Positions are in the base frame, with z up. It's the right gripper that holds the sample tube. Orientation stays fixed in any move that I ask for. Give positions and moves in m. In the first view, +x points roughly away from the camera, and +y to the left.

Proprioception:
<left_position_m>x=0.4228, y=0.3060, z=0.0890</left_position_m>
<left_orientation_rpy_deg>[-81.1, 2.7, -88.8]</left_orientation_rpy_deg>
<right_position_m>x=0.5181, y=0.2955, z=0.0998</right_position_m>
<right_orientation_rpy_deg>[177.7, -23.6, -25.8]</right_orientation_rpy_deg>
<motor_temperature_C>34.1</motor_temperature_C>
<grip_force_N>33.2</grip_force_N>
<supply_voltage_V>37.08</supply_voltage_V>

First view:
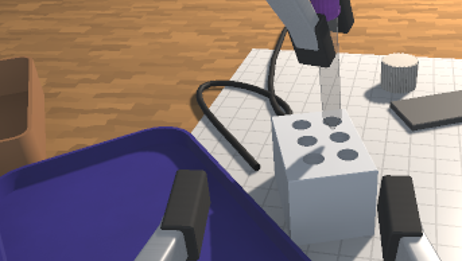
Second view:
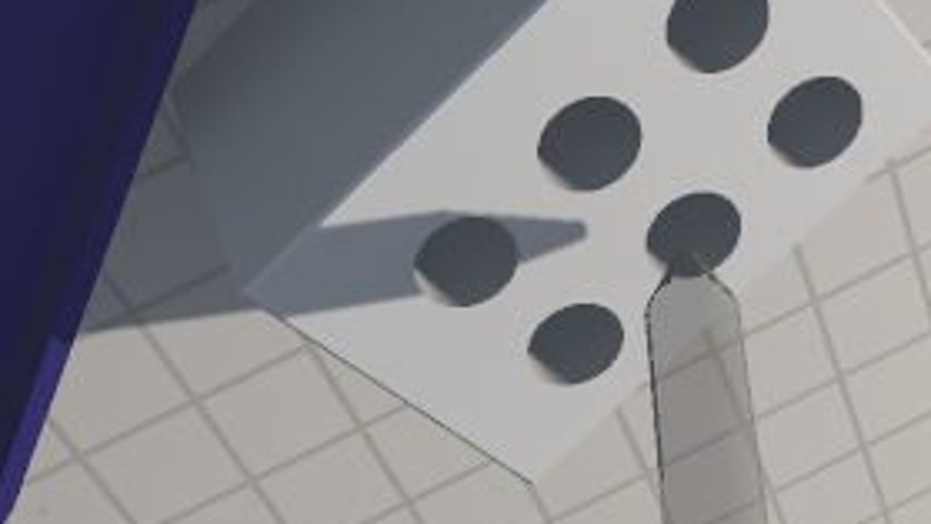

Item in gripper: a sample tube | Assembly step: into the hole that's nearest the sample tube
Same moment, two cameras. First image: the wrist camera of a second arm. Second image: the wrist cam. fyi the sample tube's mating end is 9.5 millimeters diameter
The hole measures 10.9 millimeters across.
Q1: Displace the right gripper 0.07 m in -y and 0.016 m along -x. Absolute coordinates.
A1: x=0.5021, y=0.2255, z=0.0998
